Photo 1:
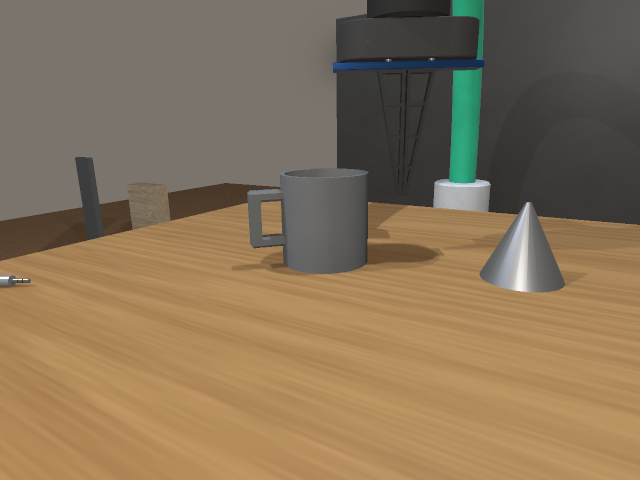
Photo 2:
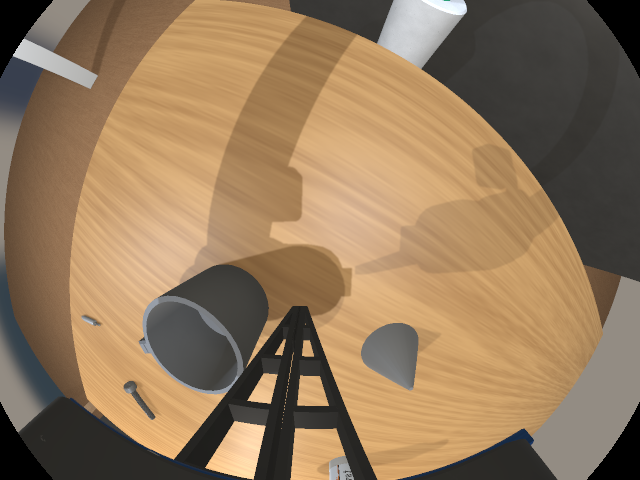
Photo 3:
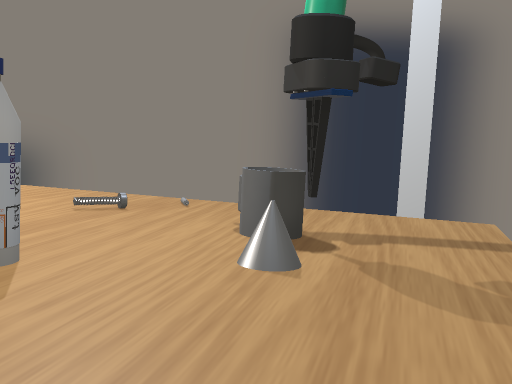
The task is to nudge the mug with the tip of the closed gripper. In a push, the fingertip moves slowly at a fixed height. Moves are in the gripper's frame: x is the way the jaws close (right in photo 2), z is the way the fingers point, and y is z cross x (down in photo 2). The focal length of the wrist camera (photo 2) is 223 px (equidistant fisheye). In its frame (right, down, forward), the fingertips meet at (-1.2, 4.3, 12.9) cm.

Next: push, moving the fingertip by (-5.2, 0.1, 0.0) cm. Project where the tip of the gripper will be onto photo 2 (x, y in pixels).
(220, 308)

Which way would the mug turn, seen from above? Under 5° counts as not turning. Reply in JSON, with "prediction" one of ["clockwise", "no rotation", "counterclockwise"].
{"prediction": "counterclockwise"}

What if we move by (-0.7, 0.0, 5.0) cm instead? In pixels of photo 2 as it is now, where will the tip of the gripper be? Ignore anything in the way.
(296, 284)

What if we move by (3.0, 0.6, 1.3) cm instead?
(346, 310)

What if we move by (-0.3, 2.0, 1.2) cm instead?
(298, 328)

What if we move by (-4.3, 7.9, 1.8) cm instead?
(253, 380)
